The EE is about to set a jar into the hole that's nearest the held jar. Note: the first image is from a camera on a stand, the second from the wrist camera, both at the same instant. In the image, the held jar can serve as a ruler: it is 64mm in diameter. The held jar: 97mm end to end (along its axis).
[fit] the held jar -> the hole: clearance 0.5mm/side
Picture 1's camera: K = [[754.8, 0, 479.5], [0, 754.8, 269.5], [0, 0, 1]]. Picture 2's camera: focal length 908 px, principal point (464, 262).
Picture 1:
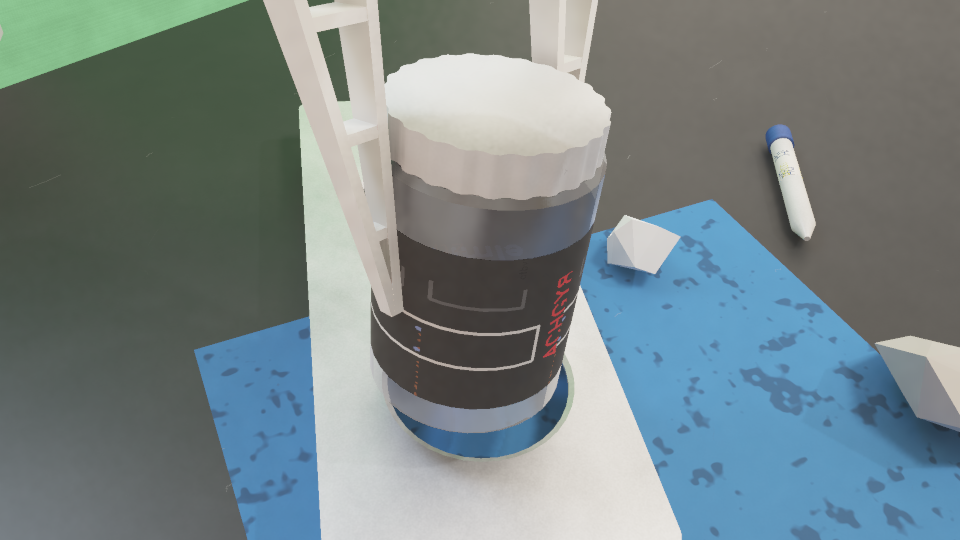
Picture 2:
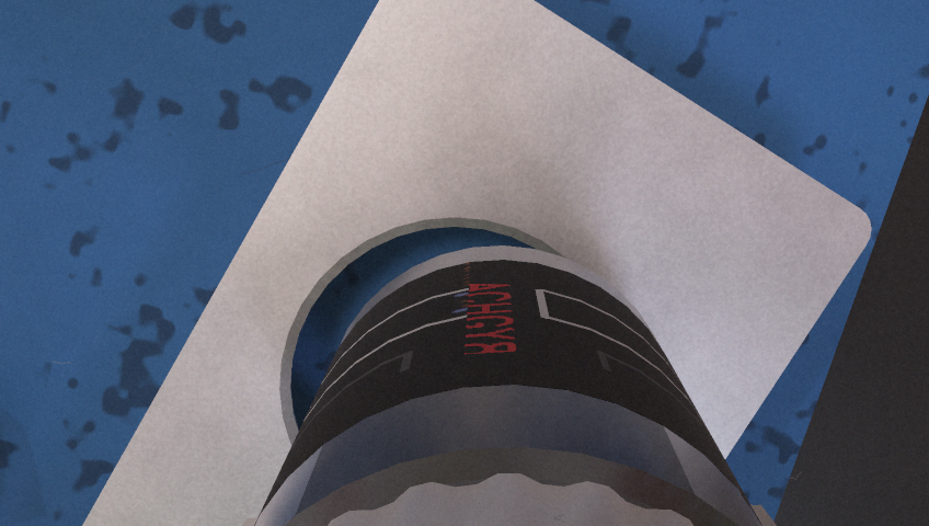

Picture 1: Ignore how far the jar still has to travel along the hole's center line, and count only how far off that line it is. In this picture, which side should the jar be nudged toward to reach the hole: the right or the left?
It should be nudged toward the right.
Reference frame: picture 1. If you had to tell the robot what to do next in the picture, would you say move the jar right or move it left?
I'd say move it right.
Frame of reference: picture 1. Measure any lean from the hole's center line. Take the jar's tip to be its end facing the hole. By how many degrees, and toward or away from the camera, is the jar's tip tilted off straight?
7 degrees, toward the camera.
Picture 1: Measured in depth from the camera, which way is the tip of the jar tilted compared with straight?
Toward the camera
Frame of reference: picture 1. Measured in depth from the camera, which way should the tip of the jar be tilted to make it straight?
Away from the camera
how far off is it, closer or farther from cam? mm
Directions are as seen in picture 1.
closer, 5.4 mm
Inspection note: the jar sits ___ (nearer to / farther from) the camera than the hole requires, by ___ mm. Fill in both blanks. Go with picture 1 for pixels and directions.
Nearer to, 5.4 mm
